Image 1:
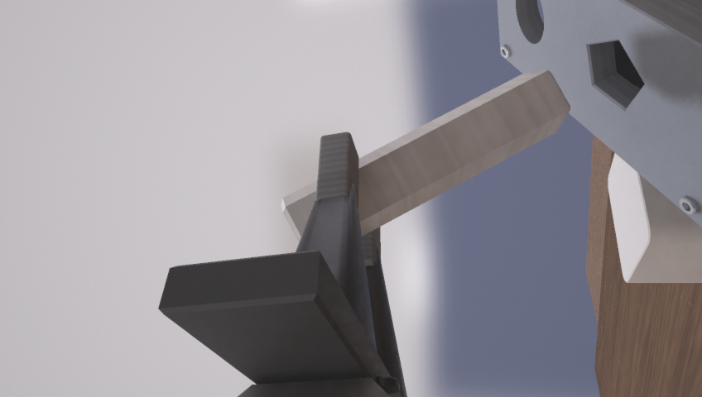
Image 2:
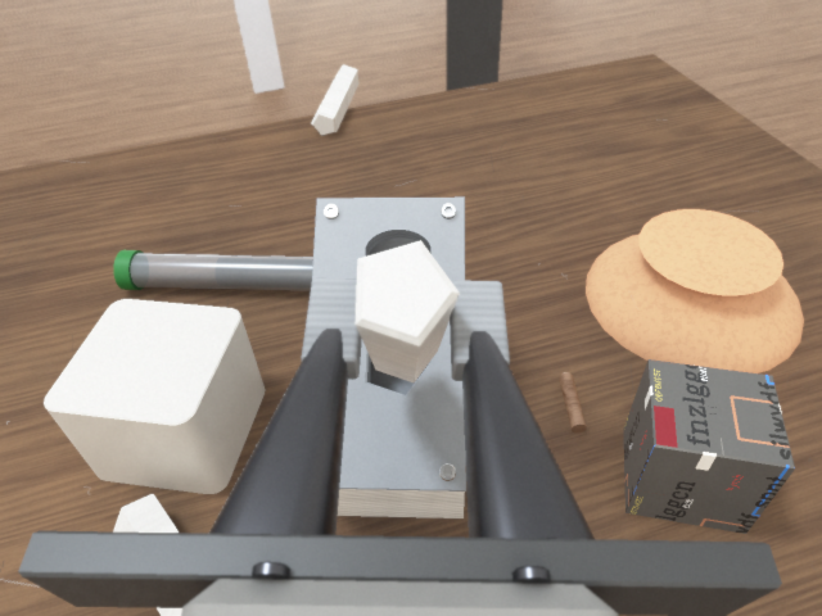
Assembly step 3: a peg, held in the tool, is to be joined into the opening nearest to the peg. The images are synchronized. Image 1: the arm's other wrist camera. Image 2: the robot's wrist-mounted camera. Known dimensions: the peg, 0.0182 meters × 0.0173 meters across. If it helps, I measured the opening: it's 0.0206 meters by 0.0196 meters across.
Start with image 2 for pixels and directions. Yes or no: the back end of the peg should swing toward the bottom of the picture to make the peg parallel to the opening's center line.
no
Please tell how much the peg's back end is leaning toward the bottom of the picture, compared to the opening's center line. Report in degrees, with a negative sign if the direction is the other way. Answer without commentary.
2.5
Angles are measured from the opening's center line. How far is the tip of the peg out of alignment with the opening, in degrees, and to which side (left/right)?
3.6 degrees, left
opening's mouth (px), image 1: x=612, y=73
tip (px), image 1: x=548, y=97
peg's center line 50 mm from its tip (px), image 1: x=383, y=184
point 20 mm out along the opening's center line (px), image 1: x=548, y=108
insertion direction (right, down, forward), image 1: [0.88, -0.47, 0.02]
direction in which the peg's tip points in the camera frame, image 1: [0.88, -0.46, 0.10]
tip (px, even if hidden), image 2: x=403, y=351
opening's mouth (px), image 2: x=395, y=362
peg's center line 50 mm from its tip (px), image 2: x=403, y=318
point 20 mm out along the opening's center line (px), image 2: x=389, y=350
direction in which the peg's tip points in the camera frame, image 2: [-0.01, 0.20, 0.98]
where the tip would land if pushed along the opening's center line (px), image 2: x=408, y=362
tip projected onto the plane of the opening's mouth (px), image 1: x=614, y=62
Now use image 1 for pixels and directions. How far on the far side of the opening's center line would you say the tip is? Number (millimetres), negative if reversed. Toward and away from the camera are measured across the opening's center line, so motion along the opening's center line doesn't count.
-3
